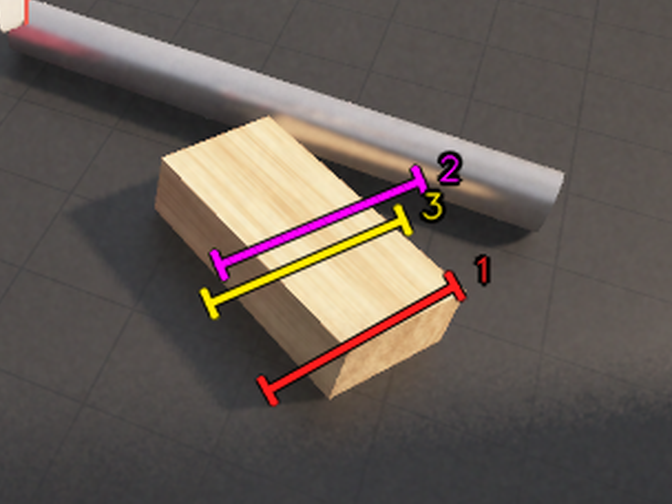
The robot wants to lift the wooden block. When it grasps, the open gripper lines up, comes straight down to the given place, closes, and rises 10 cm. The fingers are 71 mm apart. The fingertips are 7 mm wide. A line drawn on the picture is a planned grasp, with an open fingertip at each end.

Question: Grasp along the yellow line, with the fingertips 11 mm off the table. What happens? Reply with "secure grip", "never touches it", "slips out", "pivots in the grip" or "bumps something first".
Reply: secure grip
